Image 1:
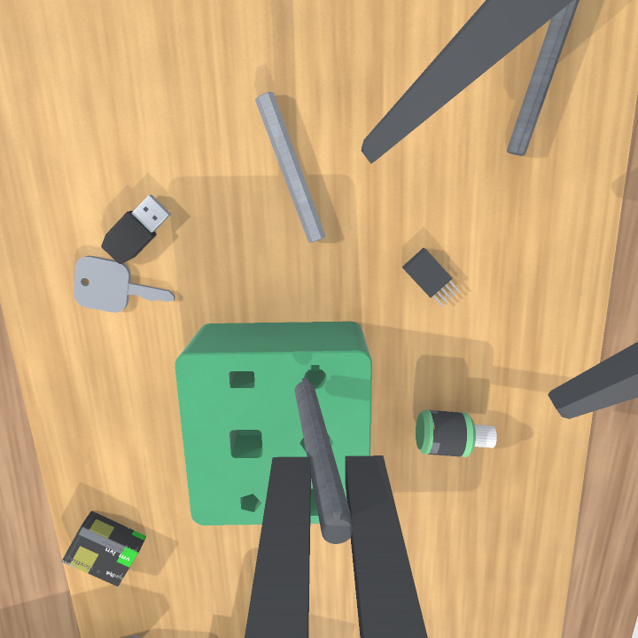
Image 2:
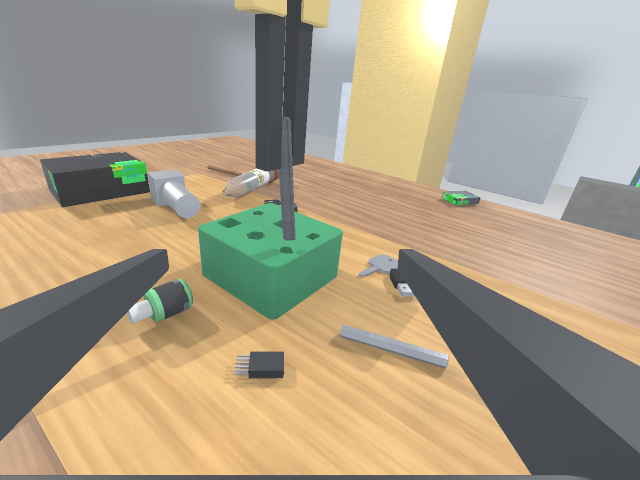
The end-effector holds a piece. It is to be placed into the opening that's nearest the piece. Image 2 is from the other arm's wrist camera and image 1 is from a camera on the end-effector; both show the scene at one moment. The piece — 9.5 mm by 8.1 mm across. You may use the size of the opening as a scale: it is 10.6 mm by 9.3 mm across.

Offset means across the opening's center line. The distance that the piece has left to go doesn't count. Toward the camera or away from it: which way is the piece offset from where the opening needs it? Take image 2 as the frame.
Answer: Away
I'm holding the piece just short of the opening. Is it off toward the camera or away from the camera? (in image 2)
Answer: It's off away from the camera.
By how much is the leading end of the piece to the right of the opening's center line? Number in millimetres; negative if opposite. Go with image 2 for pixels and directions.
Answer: 1.6
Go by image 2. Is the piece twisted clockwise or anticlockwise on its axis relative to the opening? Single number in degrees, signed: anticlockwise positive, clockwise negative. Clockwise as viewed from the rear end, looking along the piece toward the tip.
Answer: 0
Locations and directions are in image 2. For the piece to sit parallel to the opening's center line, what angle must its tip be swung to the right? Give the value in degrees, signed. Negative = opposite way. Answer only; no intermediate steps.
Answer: -5
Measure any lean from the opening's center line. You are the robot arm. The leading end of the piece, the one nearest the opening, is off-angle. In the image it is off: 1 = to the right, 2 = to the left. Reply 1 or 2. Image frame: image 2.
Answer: 1
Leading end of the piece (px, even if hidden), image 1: [304, 389]
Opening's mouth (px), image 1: [315, 378]
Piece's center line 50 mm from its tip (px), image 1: [321, 460]
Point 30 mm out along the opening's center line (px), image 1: [315, 412]
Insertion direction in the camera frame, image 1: [-0.01, -0.28, 0.96]
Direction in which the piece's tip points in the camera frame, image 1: [-0.13, -0.29, 0.95]
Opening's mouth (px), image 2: [285, 249]
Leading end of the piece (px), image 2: [288, 237]
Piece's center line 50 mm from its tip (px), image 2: [285, 169]
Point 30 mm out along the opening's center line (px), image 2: [287, 209]
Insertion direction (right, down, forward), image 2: [-0.07, 0.89, 0.45]
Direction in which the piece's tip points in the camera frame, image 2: [0.02, 0.85, 0.53]
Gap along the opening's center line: 7.0 mm
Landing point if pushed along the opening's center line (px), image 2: [288, 246]
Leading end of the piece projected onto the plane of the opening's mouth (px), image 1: [305, 382]
